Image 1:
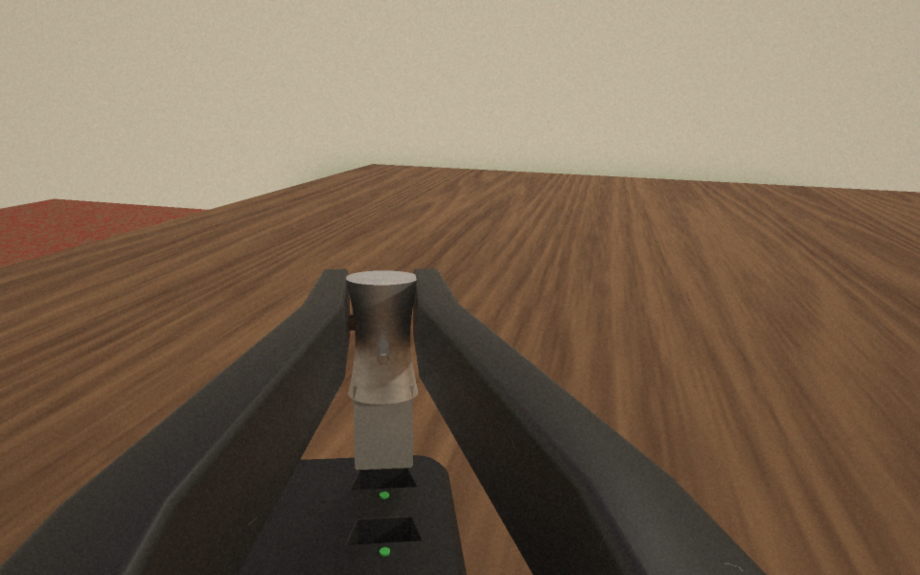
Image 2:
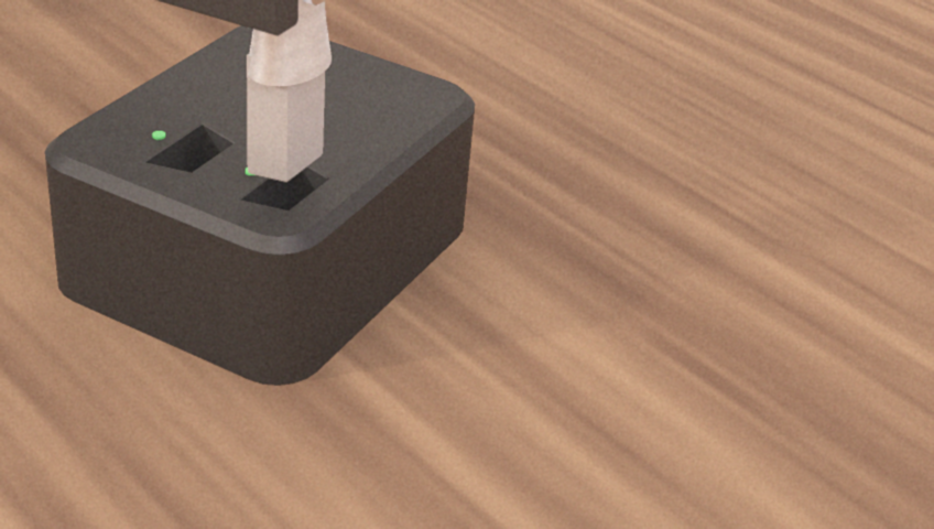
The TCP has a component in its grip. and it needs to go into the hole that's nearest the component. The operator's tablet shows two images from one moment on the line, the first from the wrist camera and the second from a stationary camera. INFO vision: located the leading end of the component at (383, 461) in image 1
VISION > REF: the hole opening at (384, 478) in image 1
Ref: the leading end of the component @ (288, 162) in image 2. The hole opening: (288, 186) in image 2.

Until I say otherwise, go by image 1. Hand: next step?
It's lined up and straight, so push it straight in.
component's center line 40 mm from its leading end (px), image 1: (382, 291)
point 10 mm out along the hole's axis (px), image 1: (383, 438)
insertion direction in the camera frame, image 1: [-0.03, 0.96, 0.29]
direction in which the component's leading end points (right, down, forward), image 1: [-0.03, 0.96, 0.29]
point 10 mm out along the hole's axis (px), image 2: (288, 130)
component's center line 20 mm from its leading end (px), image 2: (289, 44)
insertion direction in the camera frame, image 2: [-0.08, 0.81, 0.58]
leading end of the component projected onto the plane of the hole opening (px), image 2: (288, 186)
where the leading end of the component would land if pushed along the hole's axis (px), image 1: (384, 478)
